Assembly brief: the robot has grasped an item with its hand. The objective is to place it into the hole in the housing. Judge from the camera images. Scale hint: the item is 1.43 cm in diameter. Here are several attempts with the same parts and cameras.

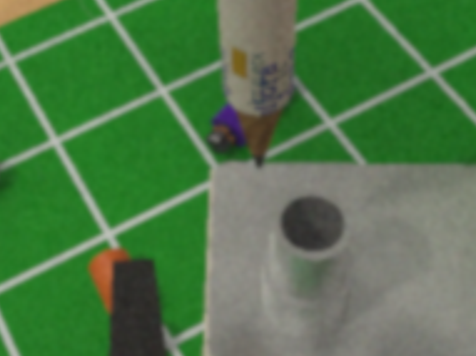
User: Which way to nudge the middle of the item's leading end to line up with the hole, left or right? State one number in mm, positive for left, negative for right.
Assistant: -13
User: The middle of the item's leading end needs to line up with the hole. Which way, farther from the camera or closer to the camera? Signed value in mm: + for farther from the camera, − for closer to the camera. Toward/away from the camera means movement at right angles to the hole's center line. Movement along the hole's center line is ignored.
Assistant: -9
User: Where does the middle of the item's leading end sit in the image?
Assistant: [259, 166]

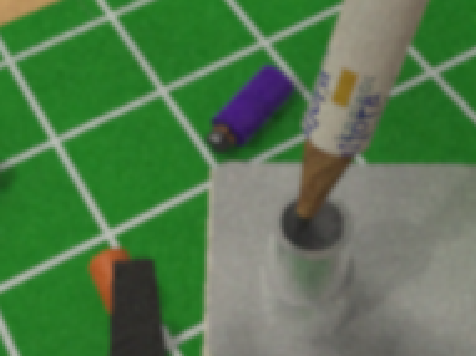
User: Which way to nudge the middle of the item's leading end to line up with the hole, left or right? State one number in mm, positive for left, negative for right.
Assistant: -3
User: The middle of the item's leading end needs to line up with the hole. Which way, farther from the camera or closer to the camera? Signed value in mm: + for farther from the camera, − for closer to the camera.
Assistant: +5
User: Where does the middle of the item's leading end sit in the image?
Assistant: [297, 235]

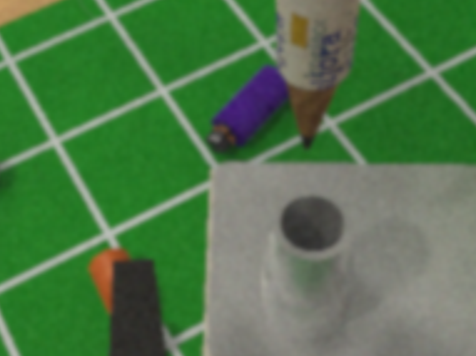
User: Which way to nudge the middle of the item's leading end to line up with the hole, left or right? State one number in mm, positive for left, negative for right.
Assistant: -3
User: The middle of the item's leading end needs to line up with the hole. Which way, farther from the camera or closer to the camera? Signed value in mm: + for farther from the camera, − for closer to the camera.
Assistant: -5
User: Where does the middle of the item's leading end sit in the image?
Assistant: [306, 147]

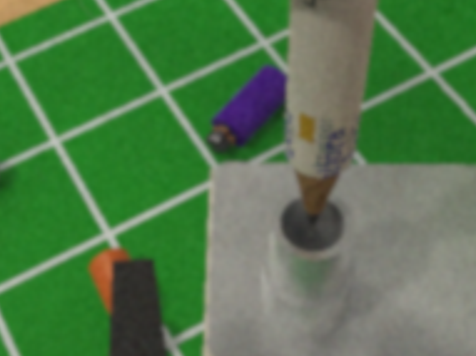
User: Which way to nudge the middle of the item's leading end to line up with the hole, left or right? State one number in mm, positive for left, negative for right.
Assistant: 0
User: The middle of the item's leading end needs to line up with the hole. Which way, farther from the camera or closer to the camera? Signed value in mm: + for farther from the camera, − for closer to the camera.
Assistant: 0
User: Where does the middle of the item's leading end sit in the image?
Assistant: [312, 223]

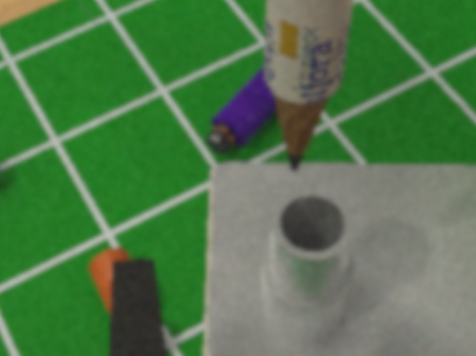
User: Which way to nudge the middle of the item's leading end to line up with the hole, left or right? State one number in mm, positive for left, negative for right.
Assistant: -5
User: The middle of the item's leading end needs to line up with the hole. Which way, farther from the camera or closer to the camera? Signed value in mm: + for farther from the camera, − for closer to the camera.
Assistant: +2
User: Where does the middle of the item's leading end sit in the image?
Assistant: [294, 168]

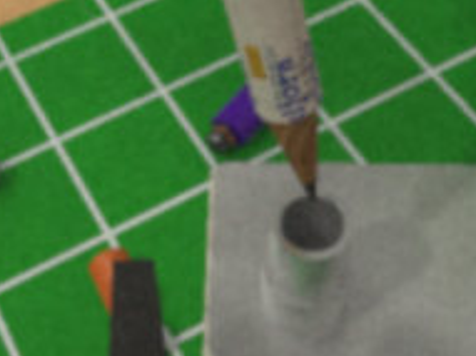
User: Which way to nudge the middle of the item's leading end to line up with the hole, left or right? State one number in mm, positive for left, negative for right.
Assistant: 0
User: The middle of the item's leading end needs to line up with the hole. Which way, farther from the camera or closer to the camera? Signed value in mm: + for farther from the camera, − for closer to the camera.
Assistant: -3
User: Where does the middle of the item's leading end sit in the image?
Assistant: [313, 199]

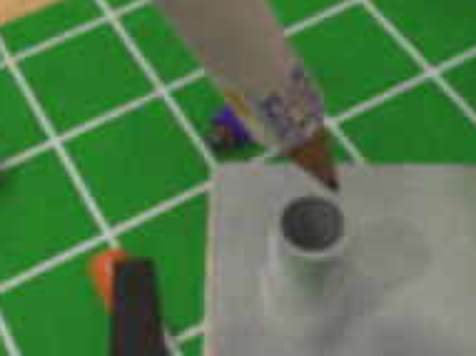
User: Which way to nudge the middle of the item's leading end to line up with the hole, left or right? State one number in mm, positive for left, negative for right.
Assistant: +4
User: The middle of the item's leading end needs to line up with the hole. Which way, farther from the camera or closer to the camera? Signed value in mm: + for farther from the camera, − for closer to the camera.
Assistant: +8
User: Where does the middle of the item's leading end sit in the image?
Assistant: [336, 190]

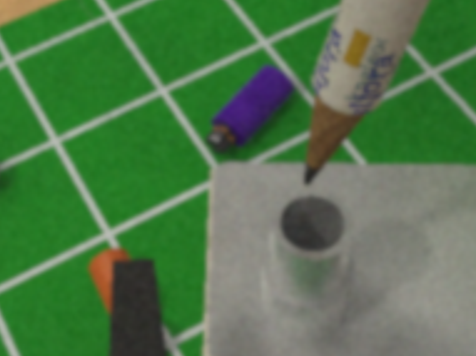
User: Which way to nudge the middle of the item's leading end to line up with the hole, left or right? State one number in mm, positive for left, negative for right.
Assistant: -2
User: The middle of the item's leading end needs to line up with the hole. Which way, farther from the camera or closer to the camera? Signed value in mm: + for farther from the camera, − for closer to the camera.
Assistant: -3
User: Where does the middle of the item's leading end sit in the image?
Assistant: [306, 183]
